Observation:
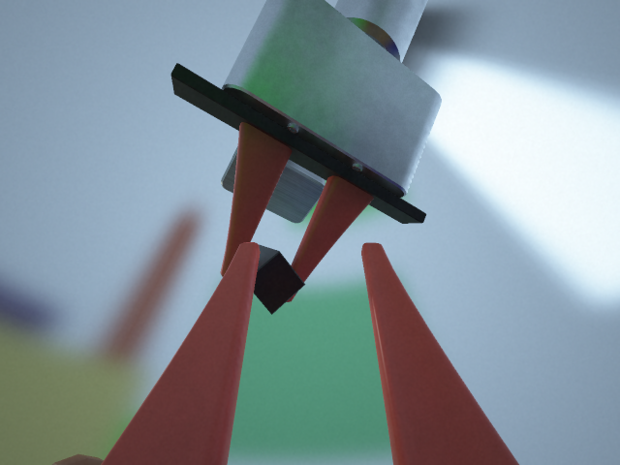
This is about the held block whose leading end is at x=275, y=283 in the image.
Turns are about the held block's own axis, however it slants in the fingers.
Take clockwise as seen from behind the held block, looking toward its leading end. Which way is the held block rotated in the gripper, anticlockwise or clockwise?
anticlockwise
